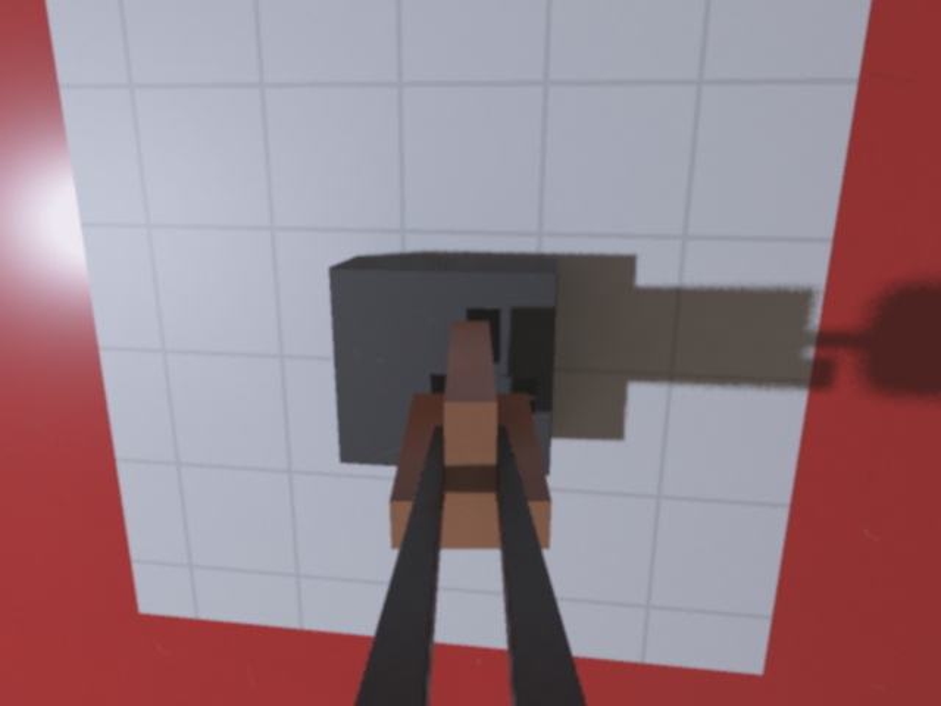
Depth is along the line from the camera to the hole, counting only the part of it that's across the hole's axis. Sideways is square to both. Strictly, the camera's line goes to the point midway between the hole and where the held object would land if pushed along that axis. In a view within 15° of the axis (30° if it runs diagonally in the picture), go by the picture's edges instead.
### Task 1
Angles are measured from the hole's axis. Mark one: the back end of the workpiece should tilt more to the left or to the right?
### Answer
left
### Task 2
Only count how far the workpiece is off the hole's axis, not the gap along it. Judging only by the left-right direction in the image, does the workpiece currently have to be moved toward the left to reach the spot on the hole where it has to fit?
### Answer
No
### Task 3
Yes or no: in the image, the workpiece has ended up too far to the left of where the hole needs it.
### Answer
Yes
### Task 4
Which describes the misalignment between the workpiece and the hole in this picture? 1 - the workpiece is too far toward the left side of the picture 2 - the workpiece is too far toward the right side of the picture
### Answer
1
